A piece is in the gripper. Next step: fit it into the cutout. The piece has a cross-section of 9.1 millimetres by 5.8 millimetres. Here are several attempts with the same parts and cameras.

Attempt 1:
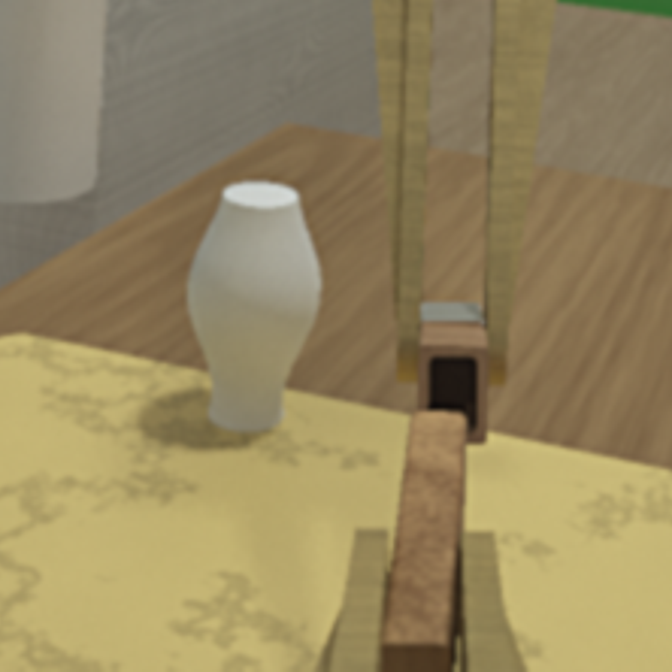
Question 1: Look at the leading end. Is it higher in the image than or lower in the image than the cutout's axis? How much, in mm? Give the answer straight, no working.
1.5 mm higher
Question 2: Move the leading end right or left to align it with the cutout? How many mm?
1.8 mm right
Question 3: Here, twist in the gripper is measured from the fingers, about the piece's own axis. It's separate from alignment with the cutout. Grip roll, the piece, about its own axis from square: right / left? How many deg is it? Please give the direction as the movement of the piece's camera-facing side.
2 deg left
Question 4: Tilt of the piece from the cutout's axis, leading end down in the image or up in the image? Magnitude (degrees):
17 deg up
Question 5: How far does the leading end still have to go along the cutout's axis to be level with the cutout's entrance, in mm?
Unclear from nearly end-on: roughly 14 to 34 mm. A side view would settle it.

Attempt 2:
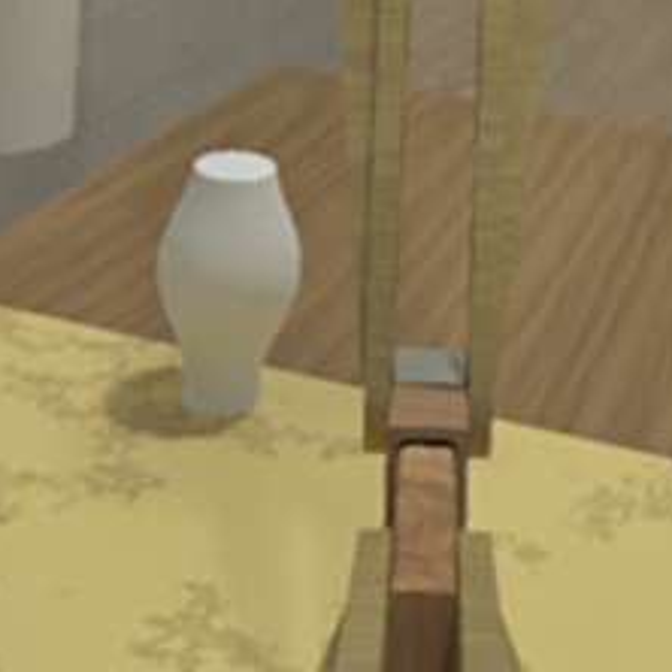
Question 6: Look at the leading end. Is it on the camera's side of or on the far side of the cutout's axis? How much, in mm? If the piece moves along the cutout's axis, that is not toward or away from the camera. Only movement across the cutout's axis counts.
0.0 mm
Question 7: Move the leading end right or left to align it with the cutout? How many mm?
0.0 mm
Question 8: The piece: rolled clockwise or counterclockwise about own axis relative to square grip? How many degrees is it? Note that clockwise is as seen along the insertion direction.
0 deg
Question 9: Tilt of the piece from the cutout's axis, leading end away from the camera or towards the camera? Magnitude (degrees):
0 deg
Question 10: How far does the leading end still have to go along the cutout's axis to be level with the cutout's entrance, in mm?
1.9 mm

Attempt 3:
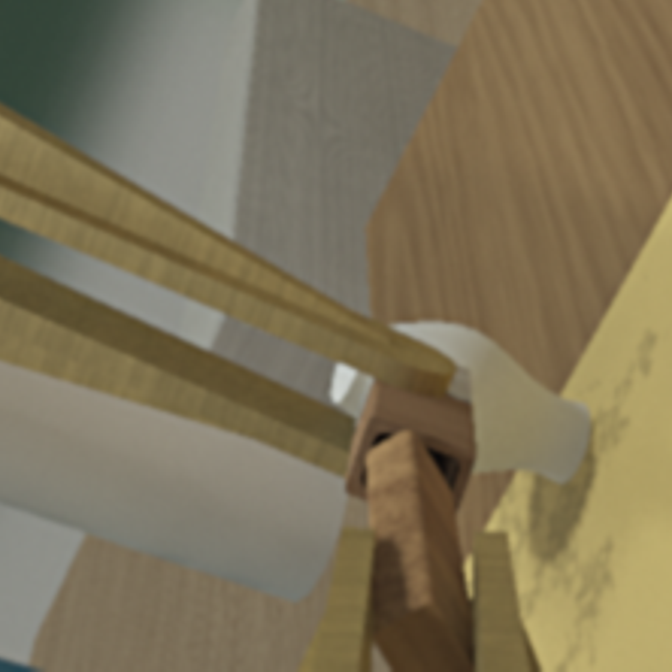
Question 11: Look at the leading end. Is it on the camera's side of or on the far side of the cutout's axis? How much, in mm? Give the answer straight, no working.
0.2 mm to the camera's side
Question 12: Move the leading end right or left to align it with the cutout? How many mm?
0.1 mm right
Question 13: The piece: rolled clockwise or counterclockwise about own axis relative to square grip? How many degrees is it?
32 deg counterclockwise
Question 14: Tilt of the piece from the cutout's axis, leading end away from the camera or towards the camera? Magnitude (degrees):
5 deg towards
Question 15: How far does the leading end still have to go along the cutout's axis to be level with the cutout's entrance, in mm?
1.7 mm

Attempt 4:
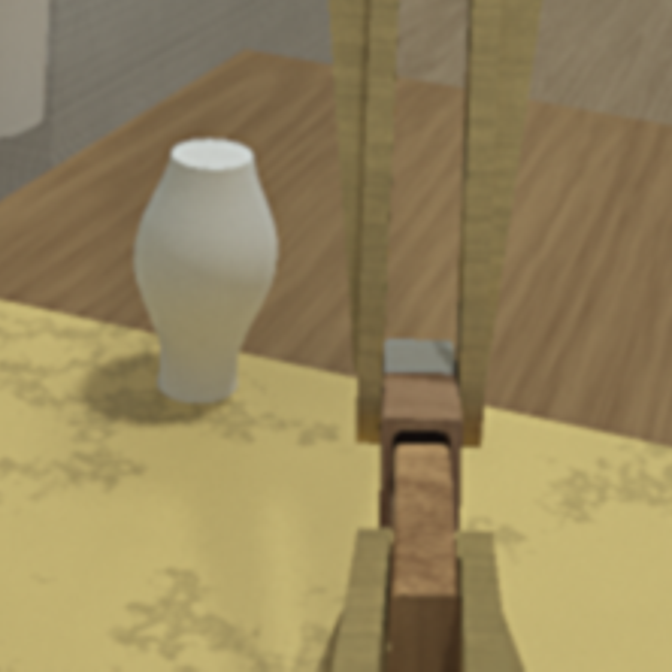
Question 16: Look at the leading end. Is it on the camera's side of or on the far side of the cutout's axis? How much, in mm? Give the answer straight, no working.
0.0 mm
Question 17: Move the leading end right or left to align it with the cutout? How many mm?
0.0 mm
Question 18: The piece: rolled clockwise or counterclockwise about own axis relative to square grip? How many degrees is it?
0 deg
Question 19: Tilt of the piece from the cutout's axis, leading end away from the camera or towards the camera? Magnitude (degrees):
0 deg
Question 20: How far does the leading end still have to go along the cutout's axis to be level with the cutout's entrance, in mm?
3.8 mm
